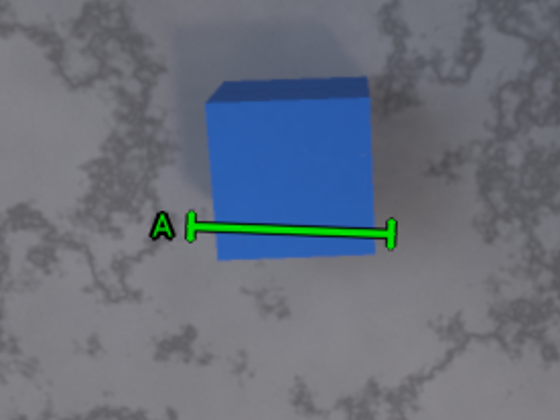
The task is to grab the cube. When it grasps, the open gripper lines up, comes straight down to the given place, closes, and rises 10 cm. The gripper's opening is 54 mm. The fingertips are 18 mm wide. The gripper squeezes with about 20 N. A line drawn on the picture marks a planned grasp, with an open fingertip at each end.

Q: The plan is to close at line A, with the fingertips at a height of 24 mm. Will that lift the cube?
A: Yes
